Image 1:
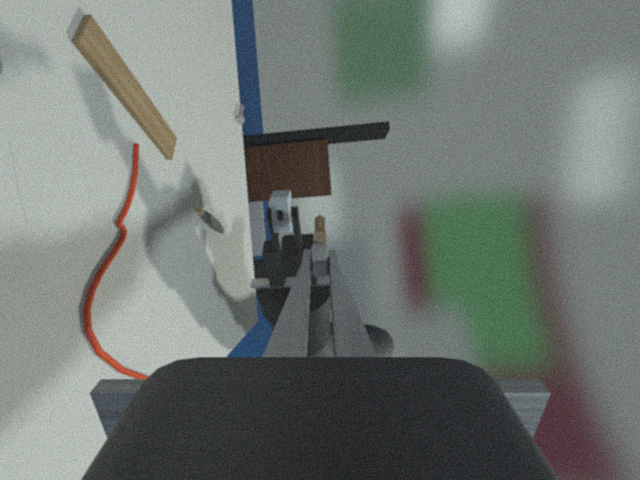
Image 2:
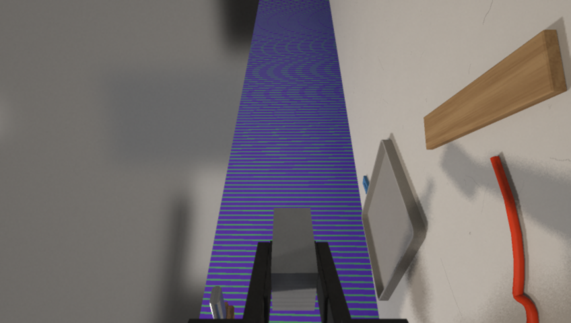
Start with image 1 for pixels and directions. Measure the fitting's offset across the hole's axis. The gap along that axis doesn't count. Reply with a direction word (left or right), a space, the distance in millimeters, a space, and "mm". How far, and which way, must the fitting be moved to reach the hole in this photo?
left 32.3 mm
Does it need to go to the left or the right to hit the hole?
left
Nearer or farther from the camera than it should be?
nearer
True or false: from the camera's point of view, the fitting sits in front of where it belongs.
True
